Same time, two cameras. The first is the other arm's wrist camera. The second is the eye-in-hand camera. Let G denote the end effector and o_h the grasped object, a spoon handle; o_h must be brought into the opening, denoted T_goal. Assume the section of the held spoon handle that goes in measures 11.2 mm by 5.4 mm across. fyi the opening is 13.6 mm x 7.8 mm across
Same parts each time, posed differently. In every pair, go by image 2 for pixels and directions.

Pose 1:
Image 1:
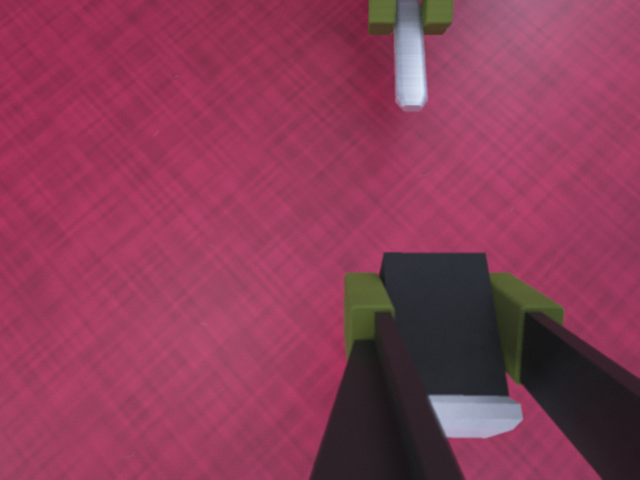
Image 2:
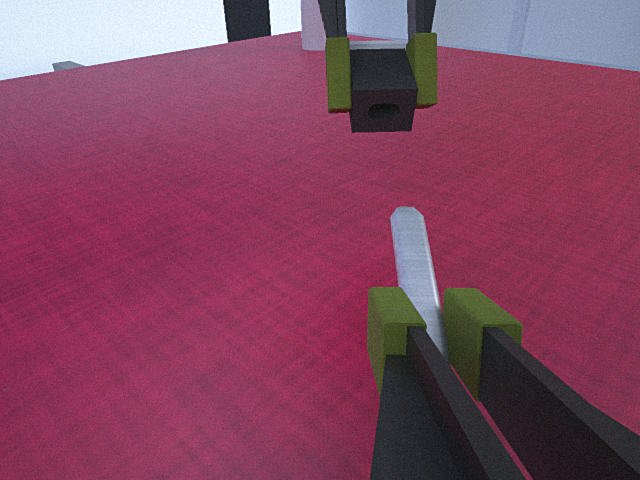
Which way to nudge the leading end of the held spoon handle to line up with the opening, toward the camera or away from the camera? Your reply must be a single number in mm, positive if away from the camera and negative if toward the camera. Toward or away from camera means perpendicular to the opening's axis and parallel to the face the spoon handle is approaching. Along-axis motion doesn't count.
0.2

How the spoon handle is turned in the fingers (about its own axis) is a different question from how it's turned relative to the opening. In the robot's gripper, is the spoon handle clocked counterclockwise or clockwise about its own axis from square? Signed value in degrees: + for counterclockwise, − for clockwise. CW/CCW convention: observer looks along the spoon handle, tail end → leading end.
0
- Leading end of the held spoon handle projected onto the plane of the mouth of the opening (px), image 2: x=383, y=111

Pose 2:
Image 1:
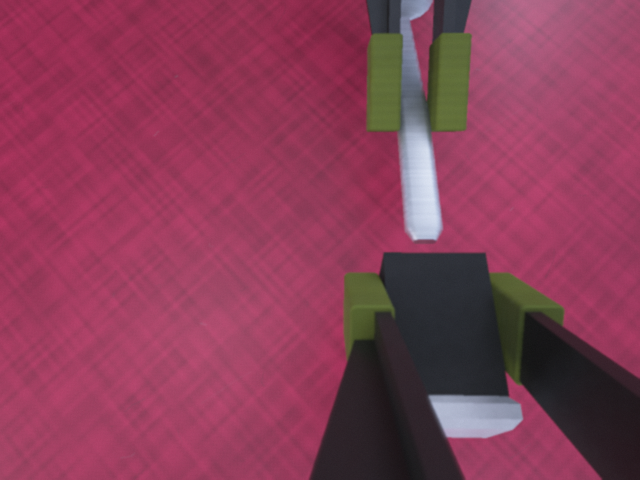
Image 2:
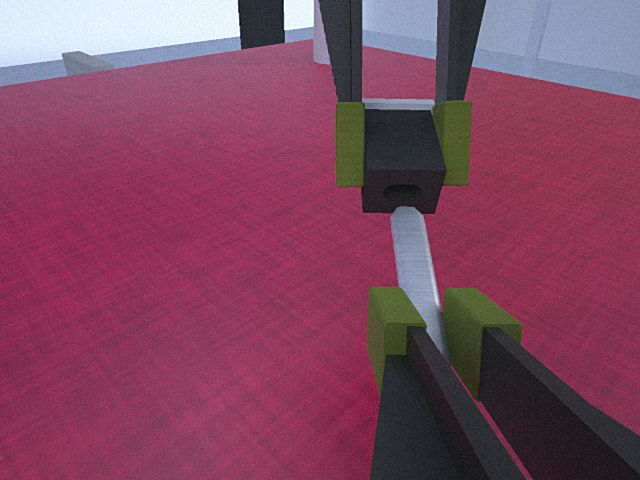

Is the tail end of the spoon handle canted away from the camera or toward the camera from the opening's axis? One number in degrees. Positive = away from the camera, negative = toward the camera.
0

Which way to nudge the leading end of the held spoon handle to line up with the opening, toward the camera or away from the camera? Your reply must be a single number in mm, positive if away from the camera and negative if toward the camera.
0.0

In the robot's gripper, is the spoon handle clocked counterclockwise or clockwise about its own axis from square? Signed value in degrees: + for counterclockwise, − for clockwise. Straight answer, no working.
0
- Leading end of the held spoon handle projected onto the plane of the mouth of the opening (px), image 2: x=402, y=192

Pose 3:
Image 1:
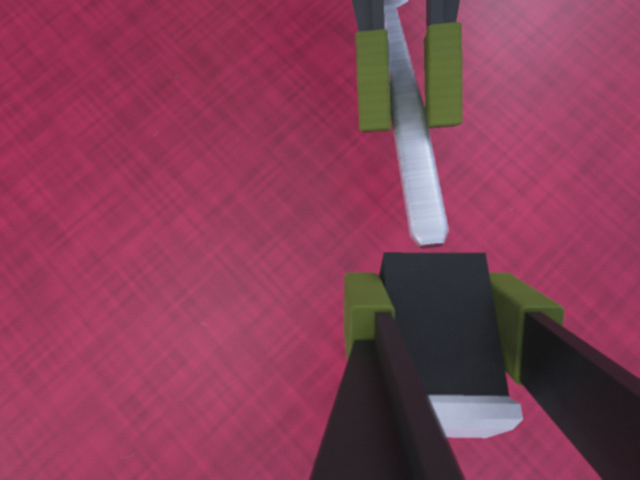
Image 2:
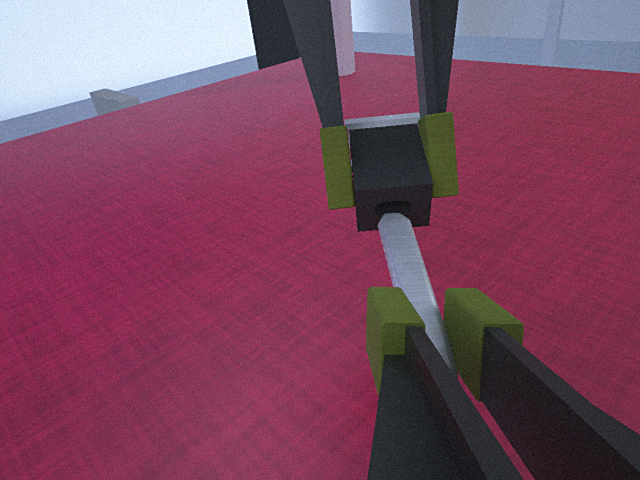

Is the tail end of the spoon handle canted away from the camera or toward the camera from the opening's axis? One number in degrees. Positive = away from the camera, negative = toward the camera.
-2

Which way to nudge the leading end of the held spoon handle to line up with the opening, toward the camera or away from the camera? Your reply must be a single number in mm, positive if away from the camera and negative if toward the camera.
2.5

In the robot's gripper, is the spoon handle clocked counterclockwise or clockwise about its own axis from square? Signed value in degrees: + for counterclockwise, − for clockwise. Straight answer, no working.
0
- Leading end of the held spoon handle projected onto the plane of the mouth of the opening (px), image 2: x=390, y=204

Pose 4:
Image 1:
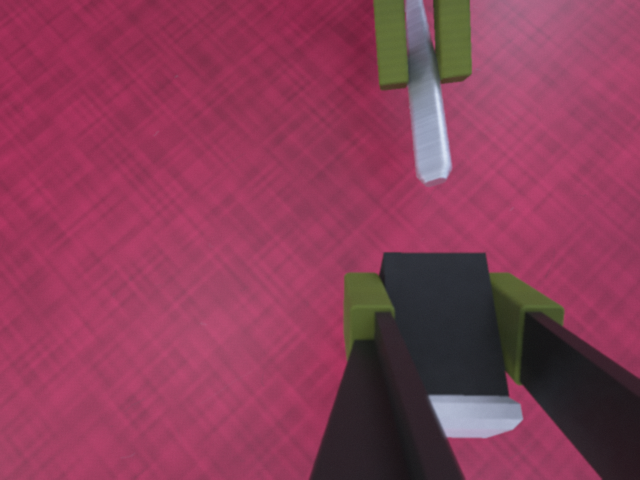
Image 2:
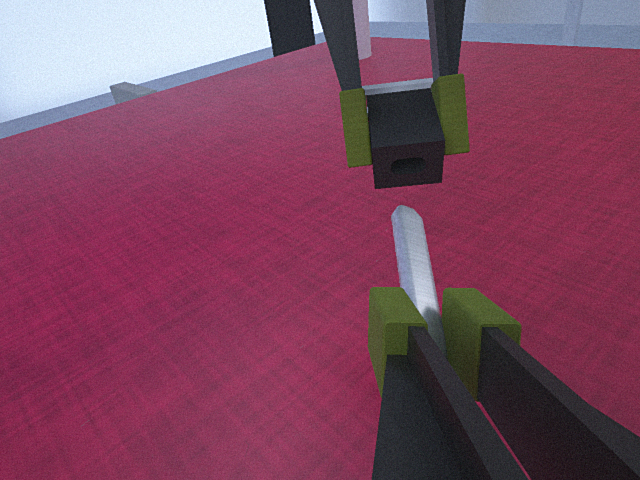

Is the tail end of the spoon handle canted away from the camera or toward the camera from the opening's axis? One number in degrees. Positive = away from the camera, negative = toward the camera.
0

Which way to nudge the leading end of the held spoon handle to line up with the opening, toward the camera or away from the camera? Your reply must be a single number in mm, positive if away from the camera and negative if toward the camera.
4.2

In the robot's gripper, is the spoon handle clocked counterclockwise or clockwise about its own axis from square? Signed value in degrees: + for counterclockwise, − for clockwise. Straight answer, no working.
-23
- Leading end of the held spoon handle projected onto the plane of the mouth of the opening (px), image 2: x=397, y=159

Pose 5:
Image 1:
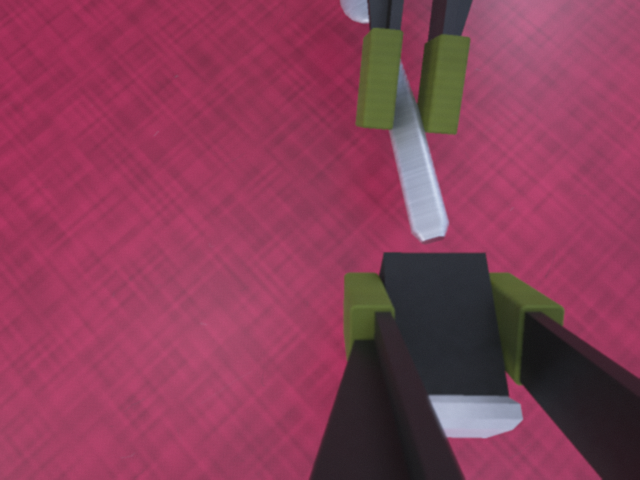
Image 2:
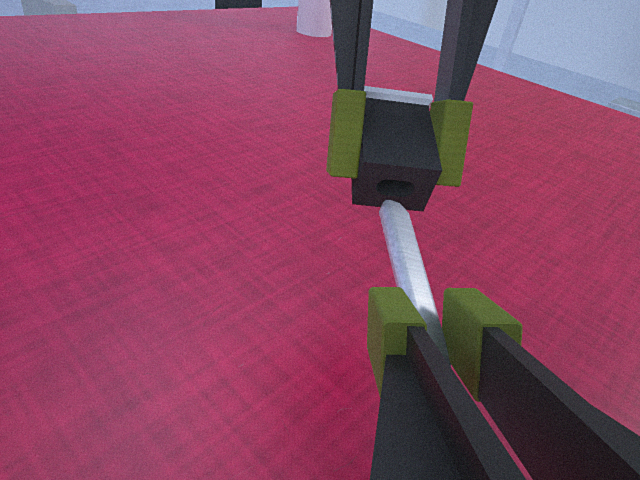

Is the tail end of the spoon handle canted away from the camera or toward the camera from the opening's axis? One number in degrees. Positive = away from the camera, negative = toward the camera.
2

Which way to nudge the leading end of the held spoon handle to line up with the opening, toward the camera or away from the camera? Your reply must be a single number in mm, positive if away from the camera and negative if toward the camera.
1.5

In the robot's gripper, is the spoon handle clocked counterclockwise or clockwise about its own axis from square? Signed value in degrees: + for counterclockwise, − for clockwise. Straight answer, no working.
-30
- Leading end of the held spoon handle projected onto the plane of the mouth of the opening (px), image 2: x=389, y=185
